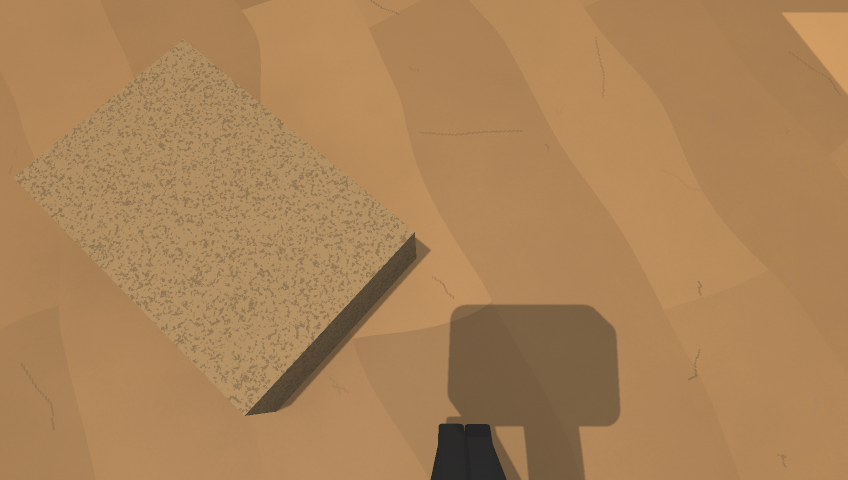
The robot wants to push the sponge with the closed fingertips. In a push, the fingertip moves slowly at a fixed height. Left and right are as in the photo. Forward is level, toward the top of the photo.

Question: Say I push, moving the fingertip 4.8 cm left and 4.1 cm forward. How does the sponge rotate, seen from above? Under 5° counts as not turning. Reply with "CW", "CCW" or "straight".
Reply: straight

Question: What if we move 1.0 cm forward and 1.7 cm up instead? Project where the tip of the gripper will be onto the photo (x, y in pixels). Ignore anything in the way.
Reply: (468, 395)
